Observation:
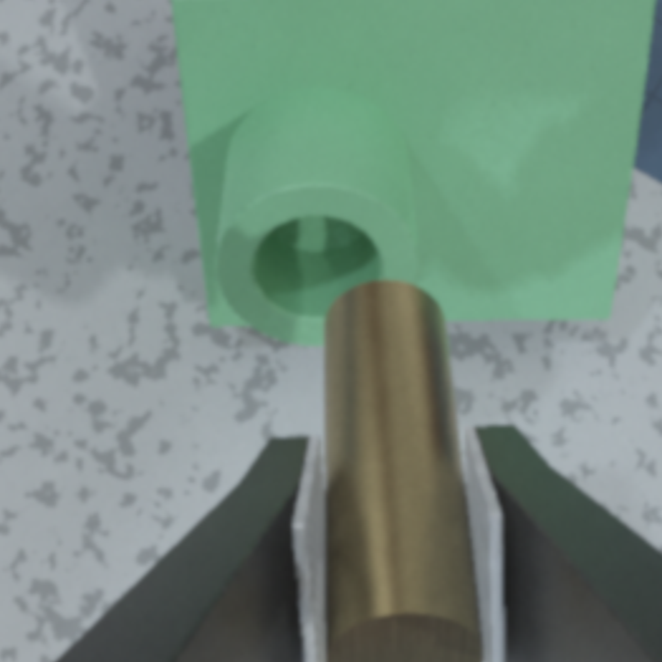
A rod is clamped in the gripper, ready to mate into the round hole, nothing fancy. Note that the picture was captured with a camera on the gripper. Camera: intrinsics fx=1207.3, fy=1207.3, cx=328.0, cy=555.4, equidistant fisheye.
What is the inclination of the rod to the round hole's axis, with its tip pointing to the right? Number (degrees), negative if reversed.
0
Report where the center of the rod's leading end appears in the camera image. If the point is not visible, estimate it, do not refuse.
[384, 328]
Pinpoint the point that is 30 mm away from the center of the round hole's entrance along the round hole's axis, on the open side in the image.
[316, 384]
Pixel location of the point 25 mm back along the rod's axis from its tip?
[392, 445]
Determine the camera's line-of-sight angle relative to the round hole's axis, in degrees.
36
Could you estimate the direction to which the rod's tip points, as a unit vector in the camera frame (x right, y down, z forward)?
[-0.01, -0.77, 0.64]
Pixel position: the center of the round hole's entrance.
[317, 269]
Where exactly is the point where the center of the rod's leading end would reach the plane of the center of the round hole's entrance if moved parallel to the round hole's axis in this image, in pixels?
[378, 223]
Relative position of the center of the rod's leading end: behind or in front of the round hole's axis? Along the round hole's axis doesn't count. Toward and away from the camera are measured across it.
in front
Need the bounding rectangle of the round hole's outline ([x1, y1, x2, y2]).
[253, 217, 380, 319]
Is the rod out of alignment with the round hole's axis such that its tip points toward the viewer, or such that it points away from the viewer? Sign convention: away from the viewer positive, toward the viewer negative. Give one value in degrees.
0
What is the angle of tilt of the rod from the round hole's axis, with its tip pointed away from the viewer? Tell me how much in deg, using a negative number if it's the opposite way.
0
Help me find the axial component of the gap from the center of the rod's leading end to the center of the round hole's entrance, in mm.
28.4
